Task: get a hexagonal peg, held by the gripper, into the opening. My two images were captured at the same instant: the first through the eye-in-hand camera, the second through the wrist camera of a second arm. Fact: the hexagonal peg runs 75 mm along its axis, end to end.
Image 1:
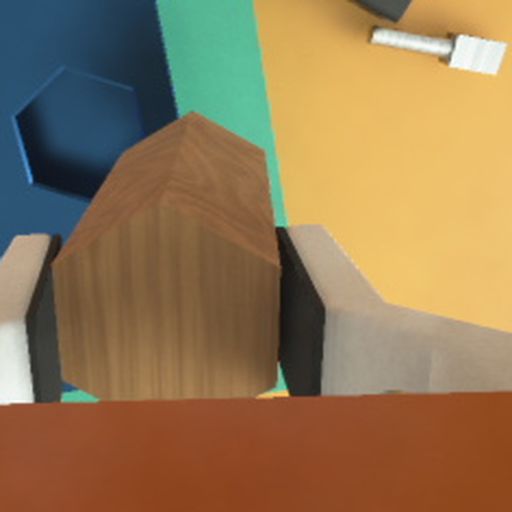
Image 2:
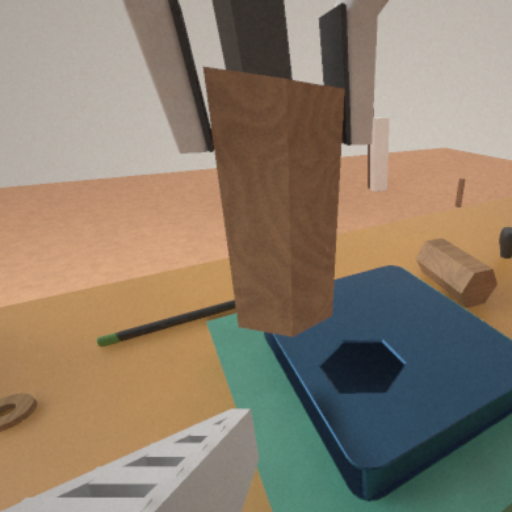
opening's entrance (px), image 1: (80, 138)
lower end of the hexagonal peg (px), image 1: (193, 191)
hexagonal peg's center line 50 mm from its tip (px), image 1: (177, 265)
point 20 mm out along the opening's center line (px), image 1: (73, 155)
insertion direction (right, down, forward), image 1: [0.04, -0.37, 0.93]
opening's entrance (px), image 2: (362, 363)
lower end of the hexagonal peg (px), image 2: (283, 307)
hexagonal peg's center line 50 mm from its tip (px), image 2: (278, 175)
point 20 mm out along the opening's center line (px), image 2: (362, 331)
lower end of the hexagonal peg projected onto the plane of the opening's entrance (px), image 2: (295, 372)
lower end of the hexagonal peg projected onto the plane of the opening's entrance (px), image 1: (187, 154)

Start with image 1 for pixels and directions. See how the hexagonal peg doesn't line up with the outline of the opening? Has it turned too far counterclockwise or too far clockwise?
clockwise

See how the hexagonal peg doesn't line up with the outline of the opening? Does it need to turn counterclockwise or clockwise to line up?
counterclockwise

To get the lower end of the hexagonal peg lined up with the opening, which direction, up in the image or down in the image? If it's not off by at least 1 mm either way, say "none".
up

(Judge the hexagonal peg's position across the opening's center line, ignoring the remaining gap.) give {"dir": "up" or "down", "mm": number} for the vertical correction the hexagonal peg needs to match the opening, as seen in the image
{"dir": "up", "mm": 4.7}

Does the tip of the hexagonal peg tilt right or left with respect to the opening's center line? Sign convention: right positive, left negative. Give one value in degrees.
+6.2

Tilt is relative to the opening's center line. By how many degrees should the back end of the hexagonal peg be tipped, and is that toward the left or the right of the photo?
6.2°, toward the right.

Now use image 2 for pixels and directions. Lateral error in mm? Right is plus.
-31.8 mm

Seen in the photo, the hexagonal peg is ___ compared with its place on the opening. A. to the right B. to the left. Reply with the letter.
B
